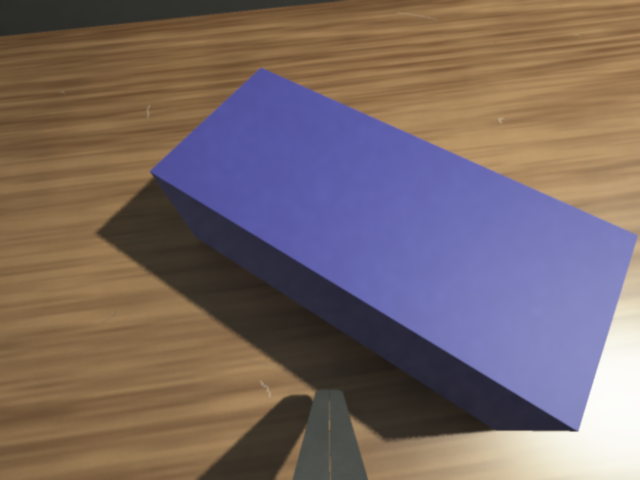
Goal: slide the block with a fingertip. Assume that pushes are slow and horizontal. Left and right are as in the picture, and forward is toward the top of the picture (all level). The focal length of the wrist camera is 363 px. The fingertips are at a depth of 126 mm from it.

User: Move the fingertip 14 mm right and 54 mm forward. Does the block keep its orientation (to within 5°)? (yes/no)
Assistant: yes

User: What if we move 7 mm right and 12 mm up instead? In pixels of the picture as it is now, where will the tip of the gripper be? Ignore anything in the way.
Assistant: [350, 391]
